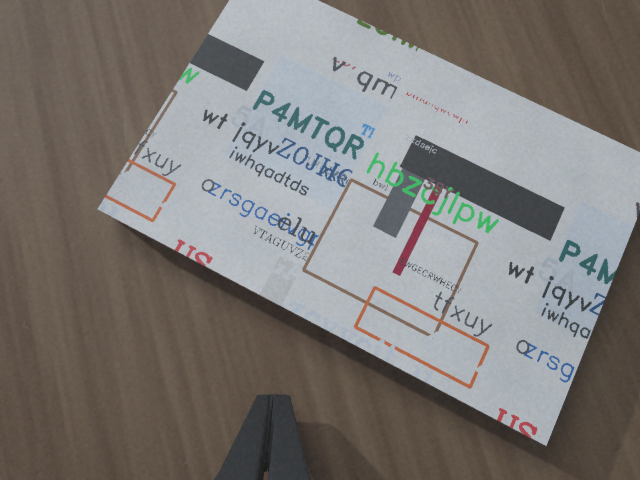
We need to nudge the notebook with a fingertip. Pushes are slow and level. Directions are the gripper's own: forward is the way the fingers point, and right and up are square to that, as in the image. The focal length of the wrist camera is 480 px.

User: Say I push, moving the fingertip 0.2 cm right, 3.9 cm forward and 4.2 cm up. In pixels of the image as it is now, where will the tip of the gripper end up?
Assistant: (289, 198)

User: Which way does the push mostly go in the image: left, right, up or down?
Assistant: up

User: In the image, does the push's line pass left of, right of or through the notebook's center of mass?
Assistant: Left of it

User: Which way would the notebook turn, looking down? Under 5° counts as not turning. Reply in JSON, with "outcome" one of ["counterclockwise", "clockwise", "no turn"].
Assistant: {"outcome": "clockwise"}
